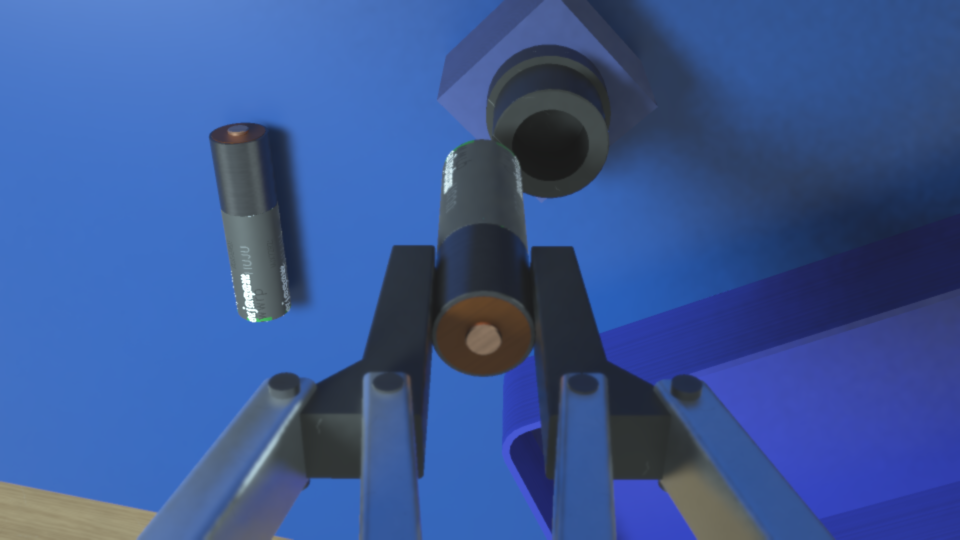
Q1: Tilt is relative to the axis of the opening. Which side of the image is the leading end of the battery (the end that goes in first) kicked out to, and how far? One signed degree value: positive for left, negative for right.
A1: 2°
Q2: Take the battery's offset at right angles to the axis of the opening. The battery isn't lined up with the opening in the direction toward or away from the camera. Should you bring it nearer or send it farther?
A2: Nearer
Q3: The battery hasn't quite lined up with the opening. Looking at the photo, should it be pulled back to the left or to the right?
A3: It should be pulled back to the right.
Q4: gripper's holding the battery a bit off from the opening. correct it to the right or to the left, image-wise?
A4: to the right
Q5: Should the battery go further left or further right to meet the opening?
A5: right
